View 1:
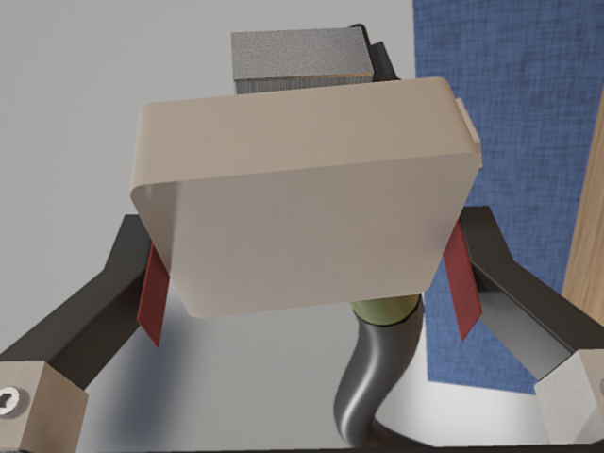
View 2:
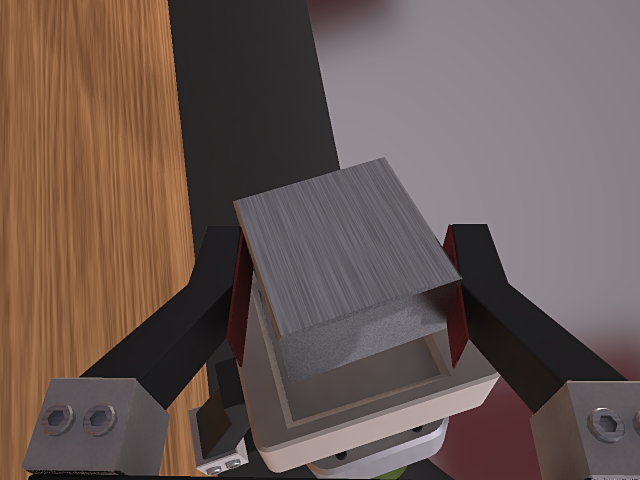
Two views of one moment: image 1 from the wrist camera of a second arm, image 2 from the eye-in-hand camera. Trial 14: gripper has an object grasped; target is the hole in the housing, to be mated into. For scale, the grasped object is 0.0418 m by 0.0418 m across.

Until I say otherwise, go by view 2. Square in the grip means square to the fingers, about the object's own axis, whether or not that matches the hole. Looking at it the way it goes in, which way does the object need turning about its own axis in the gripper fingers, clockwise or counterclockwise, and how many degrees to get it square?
20.7° clockwise
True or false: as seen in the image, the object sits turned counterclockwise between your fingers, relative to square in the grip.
True
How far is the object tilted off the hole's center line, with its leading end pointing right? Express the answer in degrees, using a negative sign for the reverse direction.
0.7
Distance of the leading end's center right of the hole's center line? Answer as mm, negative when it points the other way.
0
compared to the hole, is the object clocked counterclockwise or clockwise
counterclockwise
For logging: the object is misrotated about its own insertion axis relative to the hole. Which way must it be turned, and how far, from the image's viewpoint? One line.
clockwise 2.6 degrees
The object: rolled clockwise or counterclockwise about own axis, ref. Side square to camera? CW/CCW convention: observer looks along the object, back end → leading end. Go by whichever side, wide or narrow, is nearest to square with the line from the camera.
counterclockwise
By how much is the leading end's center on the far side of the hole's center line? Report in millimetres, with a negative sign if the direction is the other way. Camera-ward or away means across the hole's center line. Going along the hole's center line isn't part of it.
-1
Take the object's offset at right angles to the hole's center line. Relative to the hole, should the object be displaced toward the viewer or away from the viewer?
Away from the viewer
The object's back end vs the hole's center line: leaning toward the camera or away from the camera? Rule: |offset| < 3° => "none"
none
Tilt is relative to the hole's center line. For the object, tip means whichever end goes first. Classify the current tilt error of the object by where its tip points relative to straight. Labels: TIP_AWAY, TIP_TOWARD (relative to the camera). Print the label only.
TIP_TOWARD
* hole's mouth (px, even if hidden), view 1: (309, 183)
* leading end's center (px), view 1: (302, 128)
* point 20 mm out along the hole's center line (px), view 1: (302, 136)
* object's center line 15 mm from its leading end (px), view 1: (297, 97)
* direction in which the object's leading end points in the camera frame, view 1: [0.11, 0.83, -0.54]
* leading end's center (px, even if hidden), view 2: (341, 289)
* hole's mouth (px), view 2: (343, 326)
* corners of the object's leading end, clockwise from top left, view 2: (251, 255), (380, 215), (444, 327), (293, 381)
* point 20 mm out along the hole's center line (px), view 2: (342, 294)
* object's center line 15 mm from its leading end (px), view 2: (339, 256)
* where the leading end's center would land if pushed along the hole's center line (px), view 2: (342, 329)
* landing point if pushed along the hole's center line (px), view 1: (311, 185)
